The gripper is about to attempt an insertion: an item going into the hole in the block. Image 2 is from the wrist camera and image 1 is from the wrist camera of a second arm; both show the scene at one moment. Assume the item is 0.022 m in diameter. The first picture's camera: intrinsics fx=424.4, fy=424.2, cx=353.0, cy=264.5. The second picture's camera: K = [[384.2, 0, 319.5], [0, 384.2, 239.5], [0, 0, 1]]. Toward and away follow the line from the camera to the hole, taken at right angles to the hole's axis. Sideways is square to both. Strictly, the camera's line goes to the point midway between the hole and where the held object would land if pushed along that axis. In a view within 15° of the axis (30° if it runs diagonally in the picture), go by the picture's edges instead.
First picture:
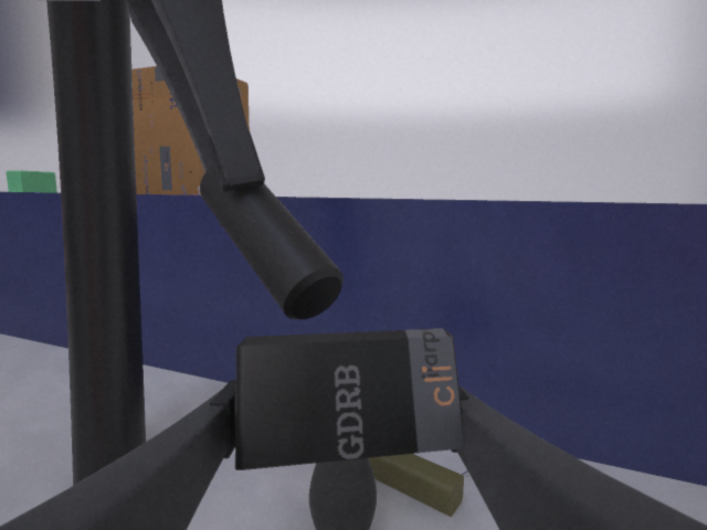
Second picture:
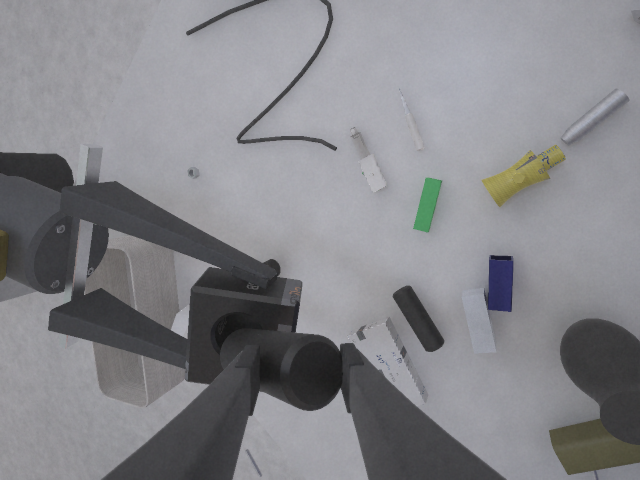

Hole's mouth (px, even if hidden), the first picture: (323, 340)
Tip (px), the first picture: (317, 298)
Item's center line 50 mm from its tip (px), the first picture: (245, 207)
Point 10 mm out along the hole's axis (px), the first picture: (322, 306)
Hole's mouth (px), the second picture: (238, 338)
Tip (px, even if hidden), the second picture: (243, 353)
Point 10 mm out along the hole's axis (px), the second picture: (234, 349)
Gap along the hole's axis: 13.2 mm
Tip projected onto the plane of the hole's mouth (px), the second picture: (248, 338)
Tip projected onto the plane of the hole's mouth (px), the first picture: (319, 341)

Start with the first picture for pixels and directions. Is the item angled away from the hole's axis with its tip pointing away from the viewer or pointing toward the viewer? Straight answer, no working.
Toward

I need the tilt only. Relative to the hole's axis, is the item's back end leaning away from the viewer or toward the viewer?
Away

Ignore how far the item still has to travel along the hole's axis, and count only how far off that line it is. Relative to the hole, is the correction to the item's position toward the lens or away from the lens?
Toward the lens

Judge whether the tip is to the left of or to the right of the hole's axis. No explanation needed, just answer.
Left

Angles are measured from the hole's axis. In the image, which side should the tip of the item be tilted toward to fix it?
Left

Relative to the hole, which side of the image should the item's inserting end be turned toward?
Left
